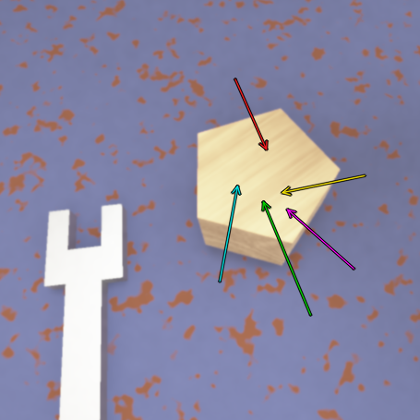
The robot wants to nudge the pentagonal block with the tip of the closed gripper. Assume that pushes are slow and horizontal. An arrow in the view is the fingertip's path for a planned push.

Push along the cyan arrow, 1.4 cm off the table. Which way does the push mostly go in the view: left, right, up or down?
up

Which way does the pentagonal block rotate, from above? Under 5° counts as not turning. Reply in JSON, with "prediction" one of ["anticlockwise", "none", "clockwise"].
{"prediction": "clockwise"}
